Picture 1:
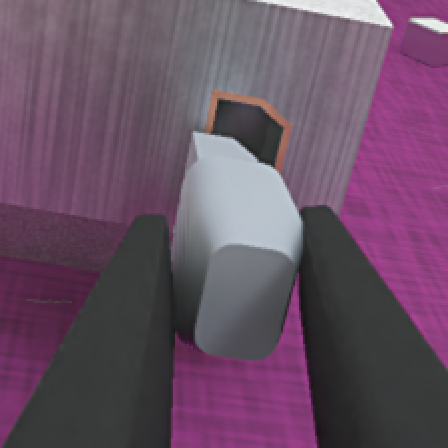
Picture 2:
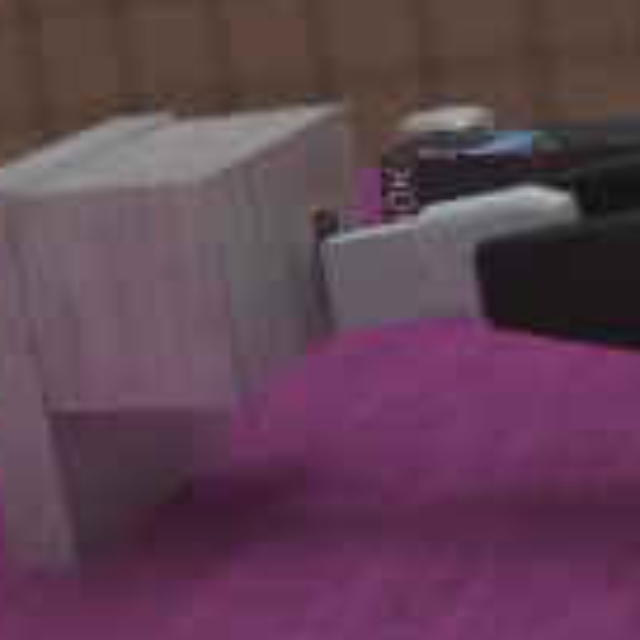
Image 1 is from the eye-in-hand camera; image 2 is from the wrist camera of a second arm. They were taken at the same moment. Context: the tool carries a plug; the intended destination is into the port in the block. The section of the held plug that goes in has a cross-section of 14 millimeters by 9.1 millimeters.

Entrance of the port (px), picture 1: (241, 155)
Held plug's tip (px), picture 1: (215, 187)
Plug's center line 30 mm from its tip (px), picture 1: (236, 273)
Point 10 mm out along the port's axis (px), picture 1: (244, 185)
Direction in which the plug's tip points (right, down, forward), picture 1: [-0.06, -0.41, 0.91]
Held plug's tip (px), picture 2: (338, 281)
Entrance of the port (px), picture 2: (329, 251)
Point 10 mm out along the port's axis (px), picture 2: (388, 247)
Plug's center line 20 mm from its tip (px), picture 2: (460, 259)
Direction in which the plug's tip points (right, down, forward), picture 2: [-0.86, 0.09, 0.51]
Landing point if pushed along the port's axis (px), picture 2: (326, 282)
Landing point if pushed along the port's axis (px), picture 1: (215, 181)
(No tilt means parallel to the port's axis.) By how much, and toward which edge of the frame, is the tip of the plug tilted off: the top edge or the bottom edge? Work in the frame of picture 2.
7° toward the bottom edge
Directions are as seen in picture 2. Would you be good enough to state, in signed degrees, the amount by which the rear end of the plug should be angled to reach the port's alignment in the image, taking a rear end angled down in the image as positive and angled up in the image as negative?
+7°
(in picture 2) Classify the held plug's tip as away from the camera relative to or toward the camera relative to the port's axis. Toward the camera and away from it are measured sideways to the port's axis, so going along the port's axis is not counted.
Toward
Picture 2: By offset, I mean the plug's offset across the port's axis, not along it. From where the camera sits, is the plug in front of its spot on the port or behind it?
in front
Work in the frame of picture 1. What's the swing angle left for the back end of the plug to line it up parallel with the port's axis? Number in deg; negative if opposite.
4
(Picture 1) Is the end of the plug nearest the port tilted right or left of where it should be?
left
